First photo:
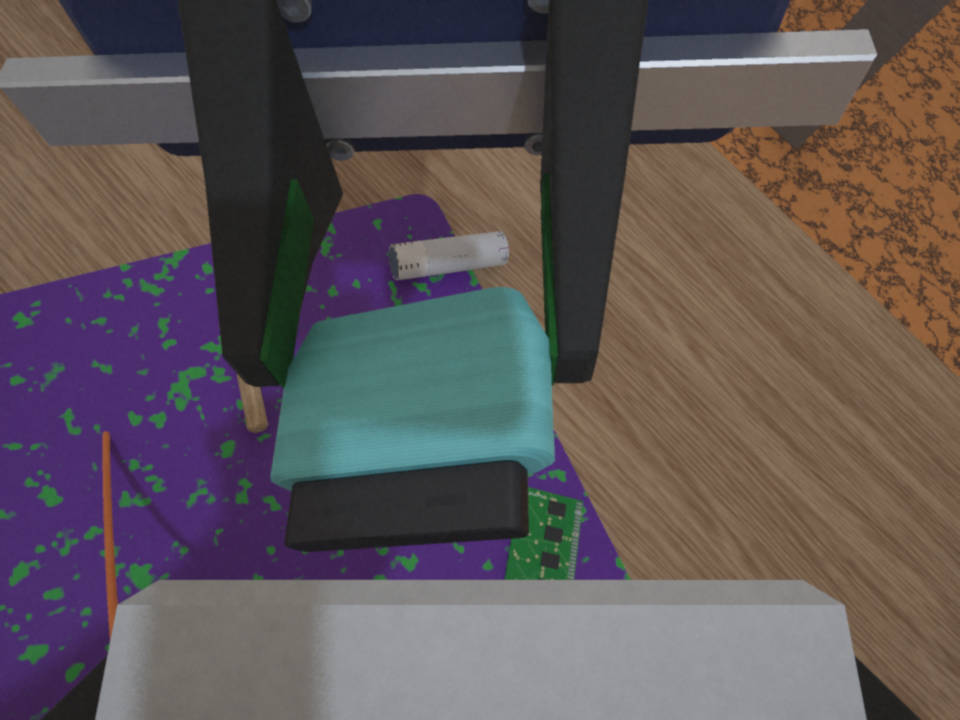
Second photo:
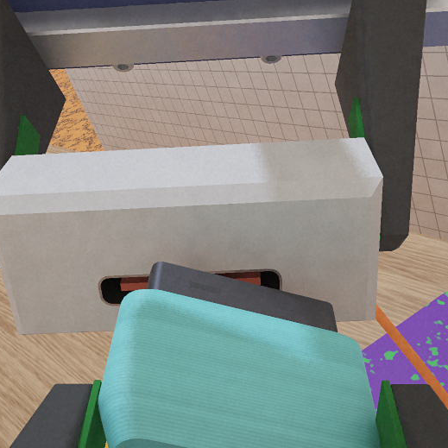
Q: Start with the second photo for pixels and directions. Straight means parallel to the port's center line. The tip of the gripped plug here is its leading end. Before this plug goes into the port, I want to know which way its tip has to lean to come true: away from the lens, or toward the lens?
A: Away from the lens
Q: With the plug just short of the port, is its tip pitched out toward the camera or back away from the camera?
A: Out toward the camera
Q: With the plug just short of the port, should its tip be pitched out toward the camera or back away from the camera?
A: Back away from the camera
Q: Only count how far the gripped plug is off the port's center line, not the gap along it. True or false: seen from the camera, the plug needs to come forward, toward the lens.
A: False
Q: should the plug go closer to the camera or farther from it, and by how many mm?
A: farther from the camera, 3.3 mm
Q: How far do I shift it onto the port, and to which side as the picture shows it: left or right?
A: 8.1 mm to the left
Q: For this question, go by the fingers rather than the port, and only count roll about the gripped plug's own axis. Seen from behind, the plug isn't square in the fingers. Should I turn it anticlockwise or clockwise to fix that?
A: anticlockwise
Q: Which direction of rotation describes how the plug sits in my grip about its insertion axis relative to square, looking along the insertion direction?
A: Clockwise
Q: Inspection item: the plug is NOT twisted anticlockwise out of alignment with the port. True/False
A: True
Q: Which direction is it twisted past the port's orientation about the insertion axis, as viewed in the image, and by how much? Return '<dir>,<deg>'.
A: clockwise,20.8
